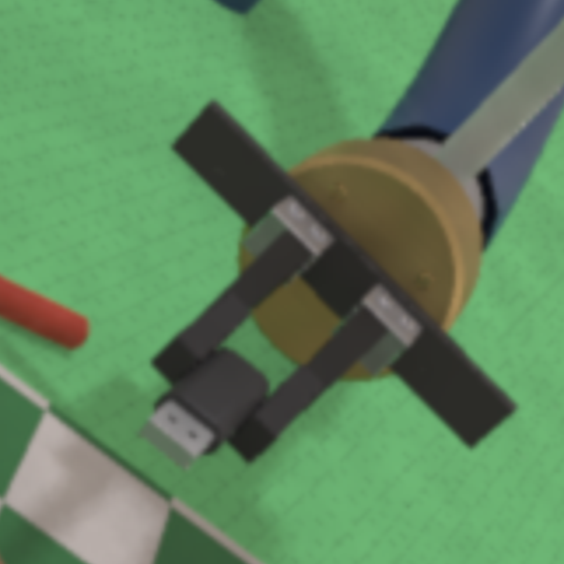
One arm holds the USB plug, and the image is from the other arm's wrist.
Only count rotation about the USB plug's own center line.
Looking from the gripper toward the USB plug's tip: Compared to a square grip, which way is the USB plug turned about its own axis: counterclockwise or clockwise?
Clockwise
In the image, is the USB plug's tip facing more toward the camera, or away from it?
Toward
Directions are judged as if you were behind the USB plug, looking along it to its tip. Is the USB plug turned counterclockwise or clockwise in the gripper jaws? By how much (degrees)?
8 degrees clockwise
